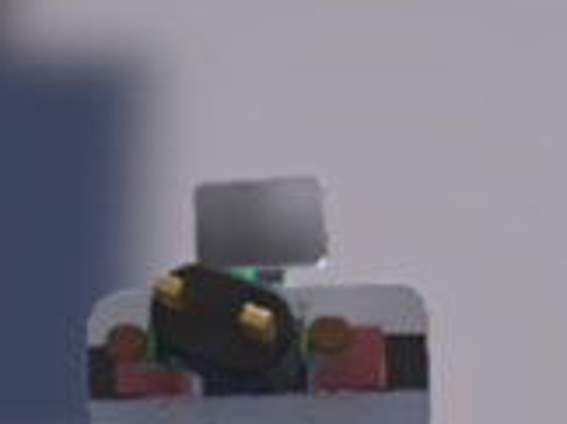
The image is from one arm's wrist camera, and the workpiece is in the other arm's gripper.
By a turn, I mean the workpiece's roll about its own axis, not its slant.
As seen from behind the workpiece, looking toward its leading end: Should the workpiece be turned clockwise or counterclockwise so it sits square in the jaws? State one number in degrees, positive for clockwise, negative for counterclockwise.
23
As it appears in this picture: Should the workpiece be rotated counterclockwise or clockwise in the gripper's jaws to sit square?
counterclockwise
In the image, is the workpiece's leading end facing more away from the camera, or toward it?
toward
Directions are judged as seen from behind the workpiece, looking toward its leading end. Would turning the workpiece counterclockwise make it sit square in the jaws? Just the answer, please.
no
